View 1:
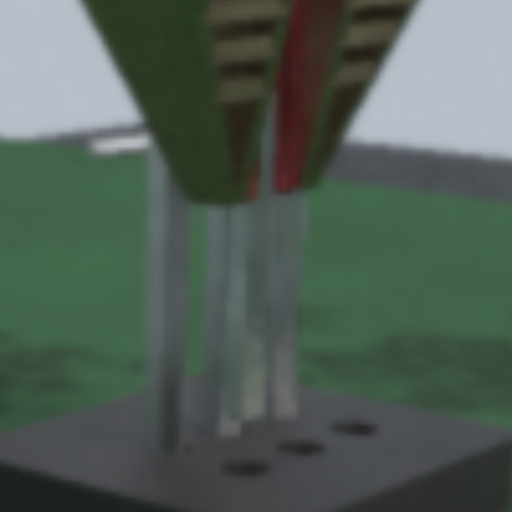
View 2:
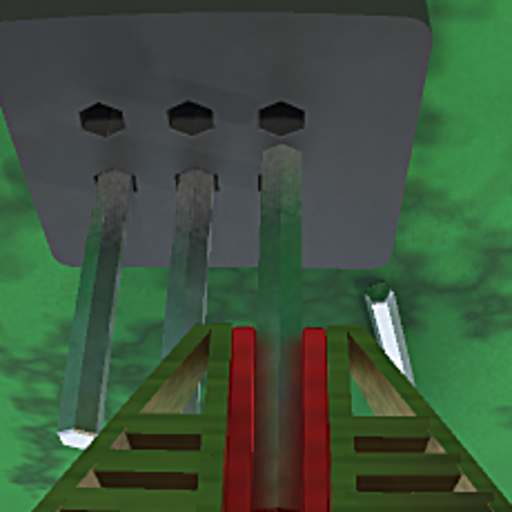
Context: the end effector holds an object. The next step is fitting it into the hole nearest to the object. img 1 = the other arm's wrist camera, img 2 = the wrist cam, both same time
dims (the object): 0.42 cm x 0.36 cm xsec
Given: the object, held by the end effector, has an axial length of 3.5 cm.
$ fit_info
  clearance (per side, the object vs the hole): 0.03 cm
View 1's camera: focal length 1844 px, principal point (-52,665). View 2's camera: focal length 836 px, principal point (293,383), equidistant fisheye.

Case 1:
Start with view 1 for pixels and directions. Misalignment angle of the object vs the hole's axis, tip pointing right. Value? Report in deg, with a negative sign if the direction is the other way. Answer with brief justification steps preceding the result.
Tip at (245,416)
10 mm back along its center line: (248,307)
If it were straight, that would be at (249,307)
The difference has a component of 1.1 px left
At about 11.3 px/mm, that's 1.1 / 11.3 = 0.1 mm
Its back end leans asin(0.1 / 10) = 1° that way, so its tip points right
=> +1
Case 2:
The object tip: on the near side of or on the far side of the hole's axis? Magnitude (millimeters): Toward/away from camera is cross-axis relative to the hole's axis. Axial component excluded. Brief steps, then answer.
View 1: tip at (245,416), hole at (244,468)
View 2: tip at (281,157), hole at (280,120)
Let g be the gap along the axis, d the offset away from view 1's camera, and s the offset to the right in view 1
s ≈ -0.1 mm
In view 1 it looks 4.7 mm out along the axis: 0.96 g + 0.29 d = 4.7
In view 2 it looks 0.2 mm across the axis (right is positive): -0.8 d - 0.6 s = 0.2
Solving: g = 4.9 mm, d = -0.2 mm
=> 0.2 mm to the near side
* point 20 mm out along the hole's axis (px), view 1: (252,250)
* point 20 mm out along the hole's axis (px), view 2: (278,287)
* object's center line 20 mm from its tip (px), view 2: (279,340)
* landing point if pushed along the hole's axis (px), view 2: (282,120)
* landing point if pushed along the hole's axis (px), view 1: (242,468)
